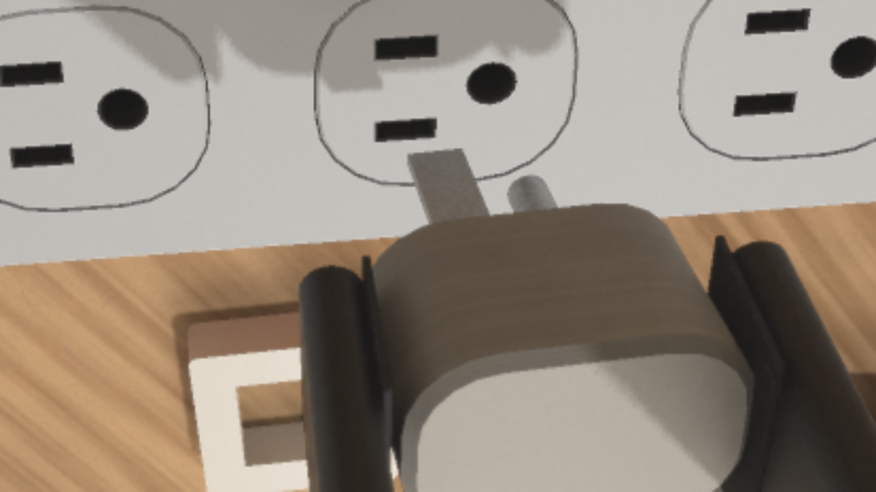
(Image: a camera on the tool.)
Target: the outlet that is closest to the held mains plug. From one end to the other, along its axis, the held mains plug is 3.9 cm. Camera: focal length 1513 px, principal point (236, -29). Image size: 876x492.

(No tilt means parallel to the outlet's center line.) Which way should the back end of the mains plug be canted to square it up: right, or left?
It should be canted left.

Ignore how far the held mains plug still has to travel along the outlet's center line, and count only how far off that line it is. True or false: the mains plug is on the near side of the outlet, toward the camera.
False

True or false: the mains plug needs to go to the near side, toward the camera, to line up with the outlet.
True
